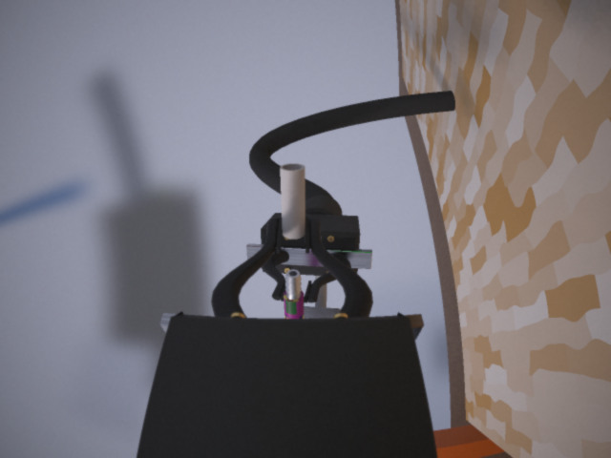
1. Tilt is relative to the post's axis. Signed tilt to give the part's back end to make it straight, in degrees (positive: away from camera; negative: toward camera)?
-3°

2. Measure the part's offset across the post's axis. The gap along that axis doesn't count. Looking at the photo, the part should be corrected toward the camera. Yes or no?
Yes

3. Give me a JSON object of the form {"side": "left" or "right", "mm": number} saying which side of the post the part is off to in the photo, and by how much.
{"side": "right", "mm": 0.8}

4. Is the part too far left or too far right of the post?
right
